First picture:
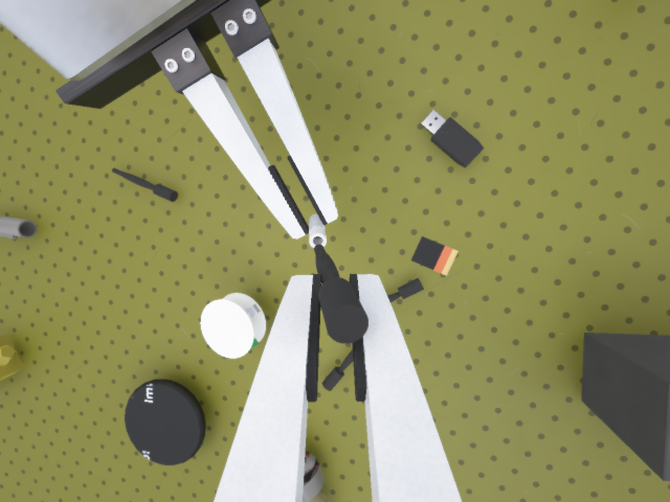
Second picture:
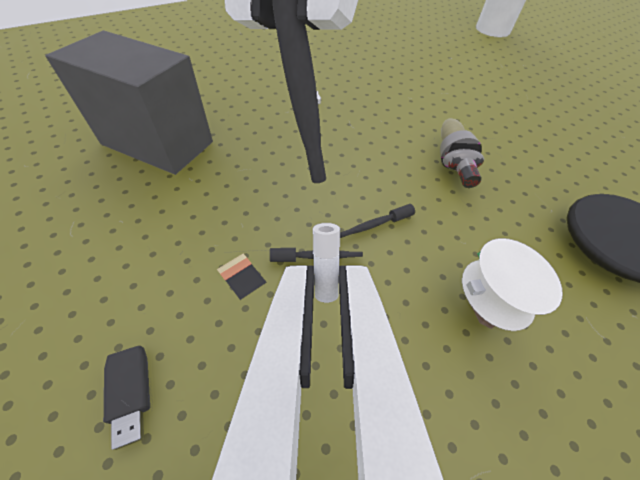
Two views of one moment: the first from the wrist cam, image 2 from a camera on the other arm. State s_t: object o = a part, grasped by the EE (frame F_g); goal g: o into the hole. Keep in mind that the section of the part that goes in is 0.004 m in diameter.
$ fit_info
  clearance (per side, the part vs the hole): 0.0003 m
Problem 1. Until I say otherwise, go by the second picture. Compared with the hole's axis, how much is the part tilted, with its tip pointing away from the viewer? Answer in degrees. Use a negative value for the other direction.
8
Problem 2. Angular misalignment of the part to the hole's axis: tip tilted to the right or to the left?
right
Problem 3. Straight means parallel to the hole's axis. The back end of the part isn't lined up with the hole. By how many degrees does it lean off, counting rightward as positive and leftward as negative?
-9°
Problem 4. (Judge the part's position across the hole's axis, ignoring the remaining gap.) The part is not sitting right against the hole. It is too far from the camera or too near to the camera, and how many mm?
Too near to the camera, by 3.6 mm.
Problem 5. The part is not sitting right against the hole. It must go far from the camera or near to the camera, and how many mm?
Far from the camera, by 3.6 mm.
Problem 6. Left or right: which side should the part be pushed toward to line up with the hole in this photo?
right
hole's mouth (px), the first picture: (317, 241)
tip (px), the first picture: (318, 248)
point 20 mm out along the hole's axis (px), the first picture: (319, 263)
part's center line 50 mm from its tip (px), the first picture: (339, 302)
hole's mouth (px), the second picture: (326, 228)
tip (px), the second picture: (319, 180)
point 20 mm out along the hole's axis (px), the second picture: (326, 159)
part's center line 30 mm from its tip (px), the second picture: (294, 45)
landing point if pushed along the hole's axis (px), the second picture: (319, 234)
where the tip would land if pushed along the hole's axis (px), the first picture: (317, 232)
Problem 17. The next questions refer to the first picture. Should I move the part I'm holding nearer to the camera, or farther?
I should move it farther.
